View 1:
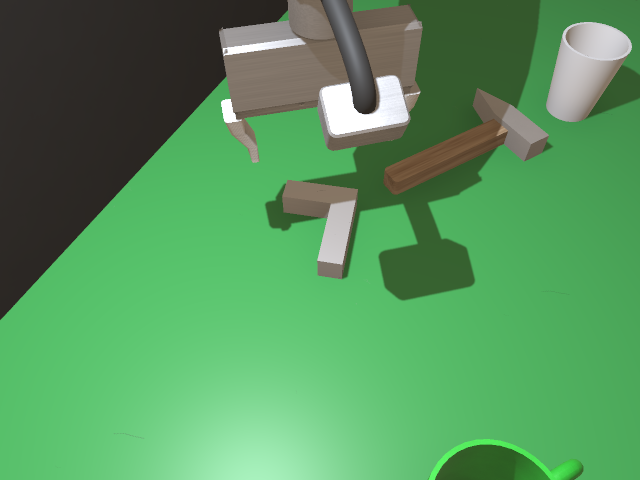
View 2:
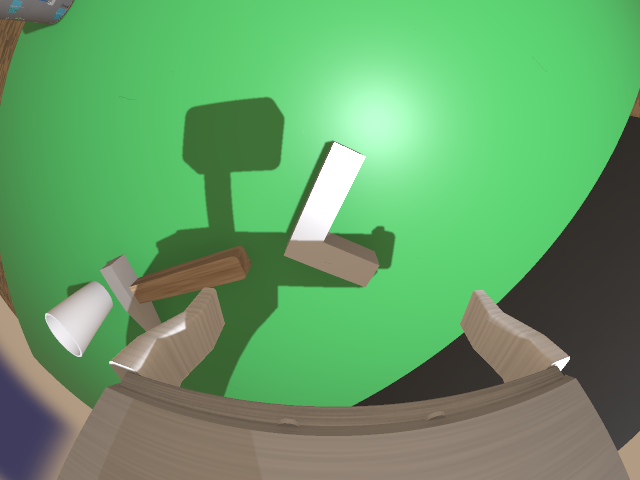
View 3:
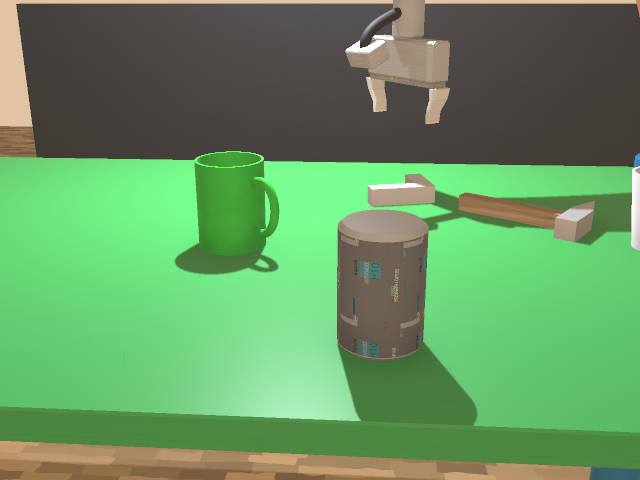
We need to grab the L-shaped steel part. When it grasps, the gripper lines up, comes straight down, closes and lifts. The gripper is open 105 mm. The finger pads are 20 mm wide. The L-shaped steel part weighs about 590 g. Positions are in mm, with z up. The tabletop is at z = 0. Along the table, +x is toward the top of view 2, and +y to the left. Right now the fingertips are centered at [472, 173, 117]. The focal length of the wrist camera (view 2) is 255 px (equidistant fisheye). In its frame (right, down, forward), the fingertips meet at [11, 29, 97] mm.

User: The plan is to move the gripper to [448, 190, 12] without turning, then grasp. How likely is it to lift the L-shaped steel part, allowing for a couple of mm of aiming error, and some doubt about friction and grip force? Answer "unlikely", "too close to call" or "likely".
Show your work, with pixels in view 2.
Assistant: Open fingertips: [251, 246] and [381, 249]
Their height above the table: 12 mm
Way in: clear.
The fingers overlap it by 12 mm from their tips.
Width at the pads: 67 mm
Once gripped, the pads press on it about 20° from head-on.
Weight: about 590 g
Center of mass: [330, 224], 22 mm horizontally from the middle of where it's gripped
The pads can hold that.
Answer: likely

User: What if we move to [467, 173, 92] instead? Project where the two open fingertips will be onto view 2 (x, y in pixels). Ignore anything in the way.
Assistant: [239, 284] and [443, 287]

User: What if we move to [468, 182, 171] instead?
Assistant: [149, 420] and [495, 427]

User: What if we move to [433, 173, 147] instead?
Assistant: [223, 415] and [458, 412]

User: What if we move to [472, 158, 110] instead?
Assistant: [259, 300] and [486, 297]
